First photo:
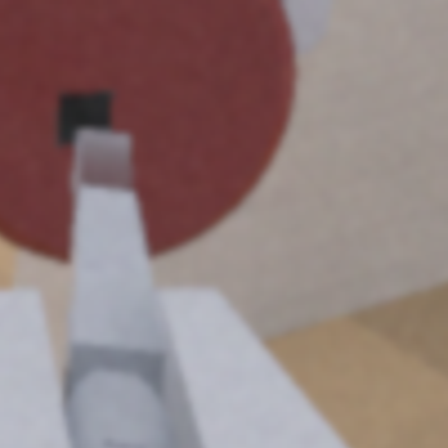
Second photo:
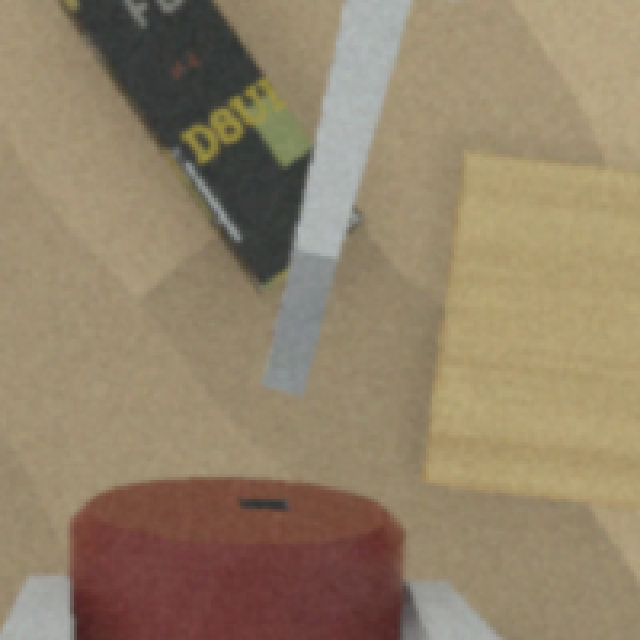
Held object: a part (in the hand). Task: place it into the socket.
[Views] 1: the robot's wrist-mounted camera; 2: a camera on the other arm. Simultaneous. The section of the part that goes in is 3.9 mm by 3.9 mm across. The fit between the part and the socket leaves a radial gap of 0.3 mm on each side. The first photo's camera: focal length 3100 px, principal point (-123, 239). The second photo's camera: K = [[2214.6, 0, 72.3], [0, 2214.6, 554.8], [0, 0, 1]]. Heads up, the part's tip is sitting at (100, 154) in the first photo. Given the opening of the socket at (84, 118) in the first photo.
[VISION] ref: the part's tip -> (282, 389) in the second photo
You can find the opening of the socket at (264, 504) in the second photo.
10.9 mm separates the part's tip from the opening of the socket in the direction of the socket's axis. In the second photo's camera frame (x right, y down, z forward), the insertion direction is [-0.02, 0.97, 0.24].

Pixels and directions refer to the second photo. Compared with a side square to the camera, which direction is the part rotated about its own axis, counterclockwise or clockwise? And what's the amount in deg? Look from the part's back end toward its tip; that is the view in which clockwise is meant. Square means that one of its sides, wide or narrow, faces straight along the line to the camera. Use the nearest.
Unclear from this view: somewhere between 15° clockwise and 21° counterclockwise. I'd look again from closer, or from another side.
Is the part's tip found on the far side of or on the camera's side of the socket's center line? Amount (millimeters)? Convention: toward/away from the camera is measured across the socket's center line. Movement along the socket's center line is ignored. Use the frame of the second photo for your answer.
0.3 mm to the camera's side
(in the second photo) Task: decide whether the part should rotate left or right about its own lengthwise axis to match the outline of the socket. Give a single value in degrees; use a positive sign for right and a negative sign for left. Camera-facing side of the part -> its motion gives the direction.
6
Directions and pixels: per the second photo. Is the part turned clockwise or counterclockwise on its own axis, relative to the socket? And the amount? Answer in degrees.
6° clockwise
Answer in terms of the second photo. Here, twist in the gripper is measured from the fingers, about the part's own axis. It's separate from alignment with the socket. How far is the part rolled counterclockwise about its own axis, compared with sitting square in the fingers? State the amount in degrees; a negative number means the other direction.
-6
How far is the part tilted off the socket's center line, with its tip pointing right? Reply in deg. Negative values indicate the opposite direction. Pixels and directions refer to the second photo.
-11
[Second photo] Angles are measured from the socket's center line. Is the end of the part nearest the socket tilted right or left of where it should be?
left
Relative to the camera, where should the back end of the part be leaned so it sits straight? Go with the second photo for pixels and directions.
Toward the camera
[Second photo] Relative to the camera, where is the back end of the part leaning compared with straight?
Away from the camera
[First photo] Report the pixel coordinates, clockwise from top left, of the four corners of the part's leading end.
(79, 128), (128, 134), (121, 180), (72, 174)
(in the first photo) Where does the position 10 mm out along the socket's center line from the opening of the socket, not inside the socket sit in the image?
(112, 156)
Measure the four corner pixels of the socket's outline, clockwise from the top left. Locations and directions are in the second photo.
(238, 498), (285, 499), (290, 509), (242, 509)
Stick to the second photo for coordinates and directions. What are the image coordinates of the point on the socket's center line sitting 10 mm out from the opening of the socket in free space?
(268, 398)
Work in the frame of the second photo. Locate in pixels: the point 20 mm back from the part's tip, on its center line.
(335, 173)
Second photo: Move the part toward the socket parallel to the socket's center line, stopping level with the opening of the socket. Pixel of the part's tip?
(277, 505)
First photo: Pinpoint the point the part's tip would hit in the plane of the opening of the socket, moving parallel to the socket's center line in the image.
(70, 113)
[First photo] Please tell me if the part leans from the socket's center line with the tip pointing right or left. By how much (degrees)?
12° right
